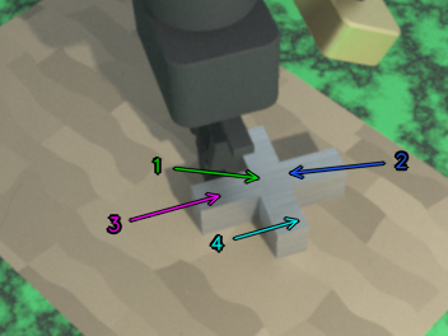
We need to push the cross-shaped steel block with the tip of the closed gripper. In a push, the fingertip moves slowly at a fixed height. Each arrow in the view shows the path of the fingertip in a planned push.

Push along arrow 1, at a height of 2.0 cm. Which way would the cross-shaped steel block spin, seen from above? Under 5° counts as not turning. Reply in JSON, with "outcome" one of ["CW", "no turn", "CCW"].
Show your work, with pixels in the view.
The push goes from (174, 168) to (257, 177).
In the view, it goes mostly right.
The center of mass is at (269, 191). Projected to the push's height, it's at (269, 182).
The push's line passes through the center of mass.
Pushing right, through the center of mass, slides it with almost no turn.
Answer: {"outcome": "no turn"}
